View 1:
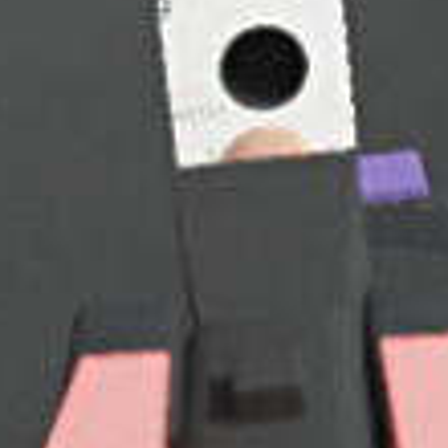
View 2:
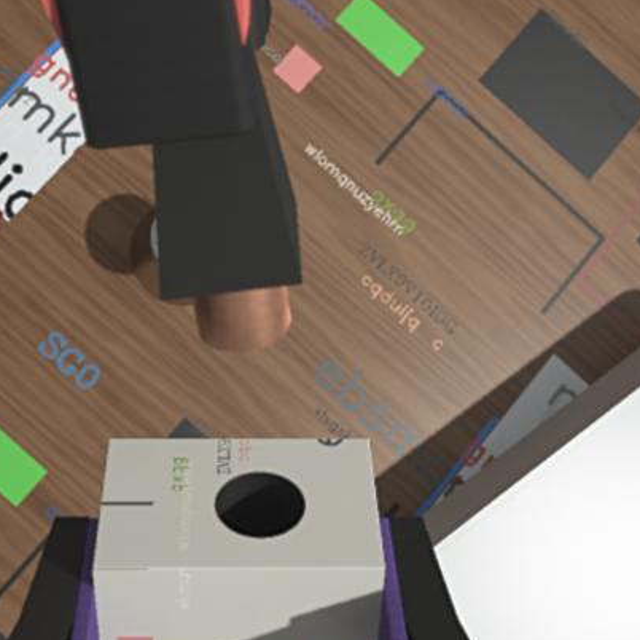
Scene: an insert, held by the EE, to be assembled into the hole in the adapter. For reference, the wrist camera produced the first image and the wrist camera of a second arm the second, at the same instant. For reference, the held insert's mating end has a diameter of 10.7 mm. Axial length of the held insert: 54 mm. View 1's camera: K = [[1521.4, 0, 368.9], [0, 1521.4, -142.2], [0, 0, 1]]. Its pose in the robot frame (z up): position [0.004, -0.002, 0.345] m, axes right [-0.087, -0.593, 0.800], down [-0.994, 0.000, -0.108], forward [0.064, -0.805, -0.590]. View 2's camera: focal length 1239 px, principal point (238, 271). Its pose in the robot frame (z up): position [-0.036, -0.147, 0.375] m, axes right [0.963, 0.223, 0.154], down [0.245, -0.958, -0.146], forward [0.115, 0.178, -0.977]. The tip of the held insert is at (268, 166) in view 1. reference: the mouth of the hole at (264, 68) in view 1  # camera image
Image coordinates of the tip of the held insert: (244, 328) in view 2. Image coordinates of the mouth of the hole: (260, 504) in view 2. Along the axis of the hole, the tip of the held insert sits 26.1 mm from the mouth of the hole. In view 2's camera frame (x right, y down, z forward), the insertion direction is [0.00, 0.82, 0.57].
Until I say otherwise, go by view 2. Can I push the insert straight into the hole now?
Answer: No. Swing the insert's tail end 8 degrees to the right and 5 degrees nearer to the camera, pivoting on its tip. Shift the insert 2.0 mm to the right and 2.2 mm nearer to the camera. Then push it straight in.
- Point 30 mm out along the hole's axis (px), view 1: (291, 160)
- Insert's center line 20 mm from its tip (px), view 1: (272, 276)
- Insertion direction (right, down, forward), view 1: [-0.16, -0.19, 0.97]
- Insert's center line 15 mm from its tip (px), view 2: (226, 212)
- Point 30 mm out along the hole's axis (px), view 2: (262, 312)
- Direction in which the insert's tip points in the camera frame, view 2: [0.14, 0.86, 0.49]
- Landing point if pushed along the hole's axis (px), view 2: (244, 491)
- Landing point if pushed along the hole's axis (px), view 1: (248, 85)
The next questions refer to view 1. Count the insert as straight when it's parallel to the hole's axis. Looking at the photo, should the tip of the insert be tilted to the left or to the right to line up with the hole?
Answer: To the left.
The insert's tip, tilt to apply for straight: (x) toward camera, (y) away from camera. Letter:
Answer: y
